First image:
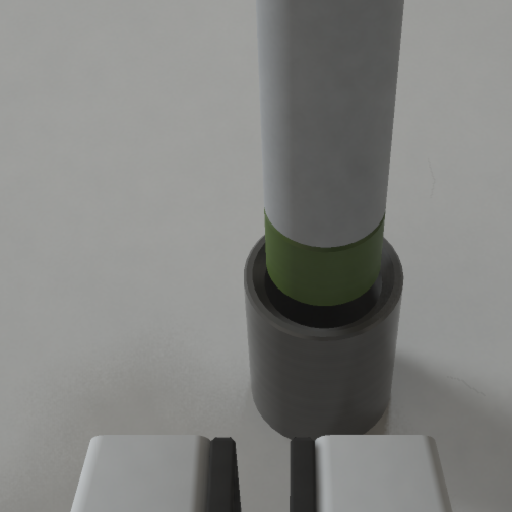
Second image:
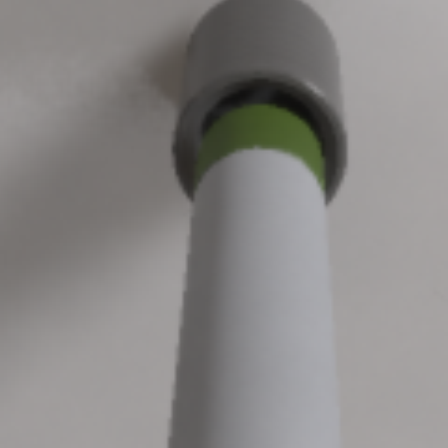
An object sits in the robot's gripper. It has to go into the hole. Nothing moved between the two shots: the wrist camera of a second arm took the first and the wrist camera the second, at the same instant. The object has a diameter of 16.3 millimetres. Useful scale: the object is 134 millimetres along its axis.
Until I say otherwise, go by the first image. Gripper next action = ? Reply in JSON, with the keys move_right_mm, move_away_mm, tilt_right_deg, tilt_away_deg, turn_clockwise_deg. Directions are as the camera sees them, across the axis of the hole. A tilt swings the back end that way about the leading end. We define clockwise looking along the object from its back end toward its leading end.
{"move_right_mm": 0.0, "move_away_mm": 0.0, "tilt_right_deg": 0, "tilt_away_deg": 0, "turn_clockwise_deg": 0}
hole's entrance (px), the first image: (323, 272)
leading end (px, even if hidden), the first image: (323, 263)
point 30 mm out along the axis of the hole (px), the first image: (326, 120)
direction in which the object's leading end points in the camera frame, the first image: [0.01, 0.70, 0.72]
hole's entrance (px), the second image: (260, 156)
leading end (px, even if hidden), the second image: (260, 163)
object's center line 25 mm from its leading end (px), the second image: (258, 259)
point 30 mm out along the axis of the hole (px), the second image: (257, 272)
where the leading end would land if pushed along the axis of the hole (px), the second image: (260, 156)
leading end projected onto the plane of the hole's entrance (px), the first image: (323, 272)
